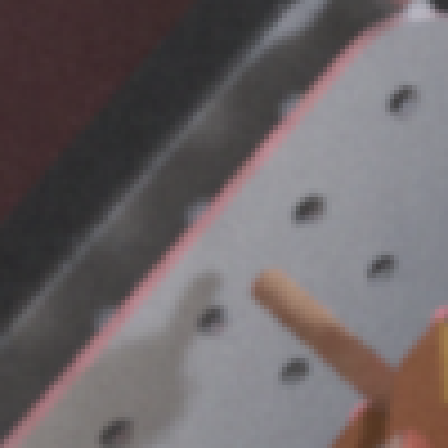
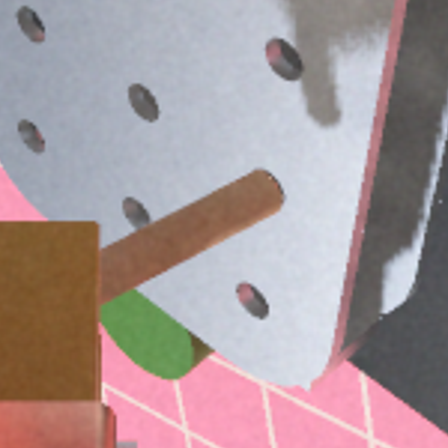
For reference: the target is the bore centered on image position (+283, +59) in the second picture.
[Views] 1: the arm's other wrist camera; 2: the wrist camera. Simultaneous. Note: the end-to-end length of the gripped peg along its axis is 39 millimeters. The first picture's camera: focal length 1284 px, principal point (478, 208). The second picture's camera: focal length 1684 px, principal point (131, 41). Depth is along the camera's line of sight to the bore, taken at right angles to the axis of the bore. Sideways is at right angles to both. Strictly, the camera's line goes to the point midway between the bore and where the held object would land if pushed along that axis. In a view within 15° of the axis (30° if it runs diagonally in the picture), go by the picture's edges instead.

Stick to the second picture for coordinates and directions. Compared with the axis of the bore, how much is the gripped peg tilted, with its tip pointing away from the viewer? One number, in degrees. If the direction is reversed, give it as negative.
-7

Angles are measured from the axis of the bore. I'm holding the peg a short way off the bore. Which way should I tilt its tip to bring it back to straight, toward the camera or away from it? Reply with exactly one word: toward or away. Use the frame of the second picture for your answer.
away

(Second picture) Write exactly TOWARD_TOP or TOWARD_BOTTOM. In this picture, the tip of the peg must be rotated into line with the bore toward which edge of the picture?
TOWARD_TOP

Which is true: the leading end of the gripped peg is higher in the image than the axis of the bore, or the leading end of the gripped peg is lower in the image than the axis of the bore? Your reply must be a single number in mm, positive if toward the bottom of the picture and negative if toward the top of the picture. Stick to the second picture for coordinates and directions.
10.5

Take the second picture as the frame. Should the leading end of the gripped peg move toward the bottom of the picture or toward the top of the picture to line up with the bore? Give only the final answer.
Up
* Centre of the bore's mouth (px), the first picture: (213, 322)
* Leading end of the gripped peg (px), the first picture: (264, 282)
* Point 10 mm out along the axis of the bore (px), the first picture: (250, 361)
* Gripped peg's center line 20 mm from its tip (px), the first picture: (366, 372)
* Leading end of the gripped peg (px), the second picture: (269, 189)
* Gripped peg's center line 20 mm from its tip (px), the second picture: (116, 268)
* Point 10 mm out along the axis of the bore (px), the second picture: (222, 102)
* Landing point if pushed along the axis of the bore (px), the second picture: (319, 151)
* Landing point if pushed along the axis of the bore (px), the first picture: (231, 250)
